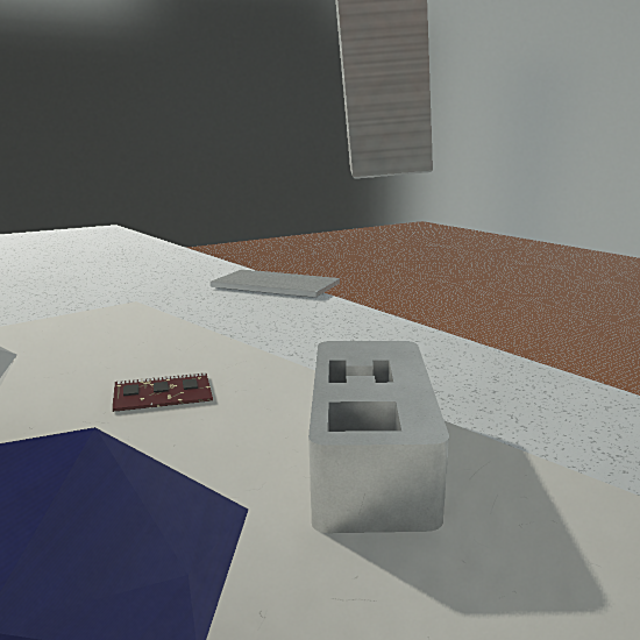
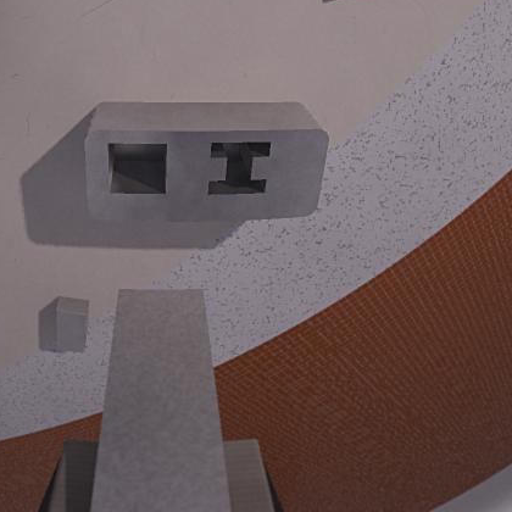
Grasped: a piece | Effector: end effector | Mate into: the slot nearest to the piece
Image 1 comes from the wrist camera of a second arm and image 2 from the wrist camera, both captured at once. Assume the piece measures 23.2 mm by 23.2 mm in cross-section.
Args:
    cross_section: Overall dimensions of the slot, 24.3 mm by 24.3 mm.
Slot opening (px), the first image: (363, 415)
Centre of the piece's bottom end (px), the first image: (389, 171)
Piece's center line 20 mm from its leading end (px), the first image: (385, 98)
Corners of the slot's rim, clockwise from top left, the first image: (328, 401), (395, 401), (401, 430), (327, 431)
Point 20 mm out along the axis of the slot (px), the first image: (363, 360)
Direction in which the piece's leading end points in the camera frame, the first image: [0.07, 0.89, 0.45]
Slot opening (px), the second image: (137, 169)
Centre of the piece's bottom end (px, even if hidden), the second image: (160, 318)
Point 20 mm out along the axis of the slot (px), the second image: (136, 194)
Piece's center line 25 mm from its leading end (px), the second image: (160, 381)
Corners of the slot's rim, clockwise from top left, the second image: (107, 143), (166, 144), (165, 193), (109, 193)
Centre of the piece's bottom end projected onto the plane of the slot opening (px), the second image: (157, 185)
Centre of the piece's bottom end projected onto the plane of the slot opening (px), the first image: (384, 405)
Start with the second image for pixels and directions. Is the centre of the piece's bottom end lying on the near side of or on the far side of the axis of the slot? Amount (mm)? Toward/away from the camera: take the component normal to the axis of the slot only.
Far side, 7.7 mm
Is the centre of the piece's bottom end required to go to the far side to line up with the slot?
No
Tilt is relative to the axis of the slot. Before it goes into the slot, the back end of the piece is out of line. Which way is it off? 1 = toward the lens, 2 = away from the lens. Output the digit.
1
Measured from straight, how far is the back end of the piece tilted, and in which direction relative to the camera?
5°, toward the camera
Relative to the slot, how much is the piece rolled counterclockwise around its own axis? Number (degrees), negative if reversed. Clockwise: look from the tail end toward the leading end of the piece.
1
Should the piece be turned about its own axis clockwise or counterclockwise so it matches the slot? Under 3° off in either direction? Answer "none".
none
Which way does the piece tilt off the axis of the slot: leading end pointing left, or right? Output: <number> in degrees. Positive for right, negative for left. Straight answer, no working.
1
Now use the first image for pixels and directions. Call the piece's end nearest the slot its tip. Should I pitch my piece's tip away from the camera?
No.
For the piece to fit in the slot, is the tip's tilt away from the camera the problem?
Yes
